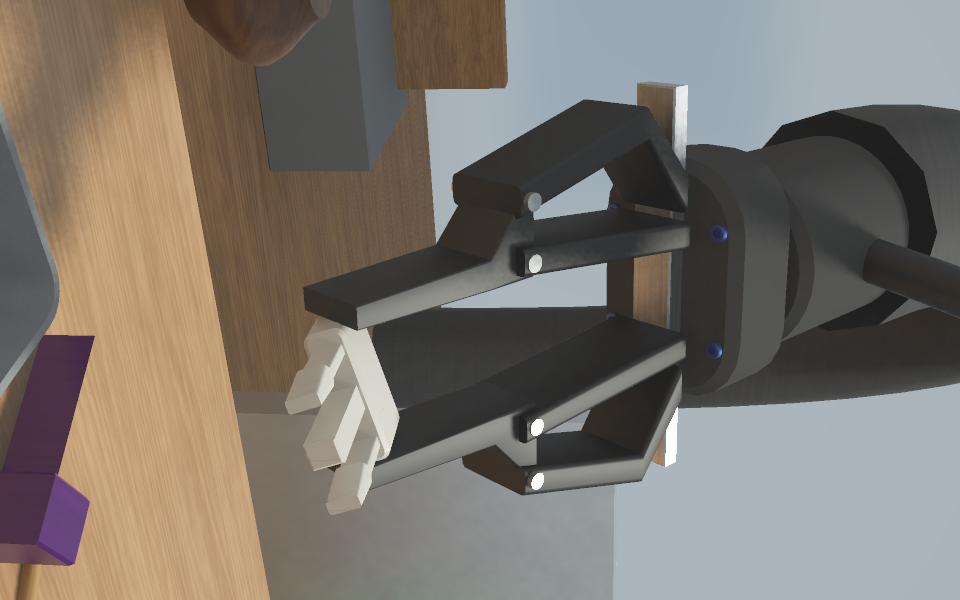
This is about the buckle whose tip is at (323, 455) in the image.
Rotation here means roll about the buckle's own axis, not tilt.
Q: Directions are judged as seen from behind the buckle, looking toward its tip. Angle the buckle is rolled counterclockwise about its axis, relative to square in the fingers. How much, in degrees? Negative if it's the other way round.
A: -16.5
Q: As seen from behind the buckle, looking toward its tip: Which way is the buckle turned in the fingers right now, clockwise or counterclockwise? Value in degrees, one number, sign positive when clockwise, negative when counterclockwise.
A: 16.5
